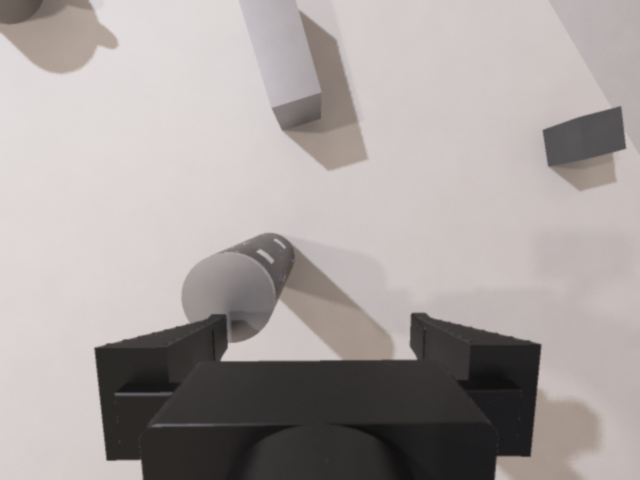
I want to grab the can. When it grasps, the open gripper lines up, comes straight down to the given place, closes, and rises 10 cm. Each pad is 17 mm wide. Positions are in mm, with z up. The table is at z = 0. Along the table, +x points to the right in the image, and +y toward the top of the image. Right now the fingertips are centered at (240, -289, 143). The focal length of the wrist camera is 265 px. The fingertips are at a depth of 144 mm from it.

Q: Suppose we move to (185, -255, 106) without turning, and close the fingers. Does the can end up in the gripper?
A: Yes.

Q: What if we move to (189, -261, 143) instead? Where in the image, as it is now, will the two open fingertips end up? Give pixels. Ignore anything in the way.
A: (128, 281) and (316, 280)

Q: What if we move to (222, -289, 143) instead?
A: (194, 331) and (377, 330)

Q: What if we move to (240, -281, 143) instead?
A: (227, 318) and (410, 317)

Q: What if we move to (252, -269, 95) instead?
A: (266, 274) and (405, 273)

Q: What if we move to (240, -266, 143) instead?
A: (225, 290) and (411, 289)

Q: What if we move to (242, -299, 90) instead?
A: (254, 311) and (387, 310)

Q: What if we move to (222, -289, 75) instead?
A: (234, 292) and (358, 291)

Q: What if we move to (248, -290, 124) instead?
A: (251, 319) and (412, 318)
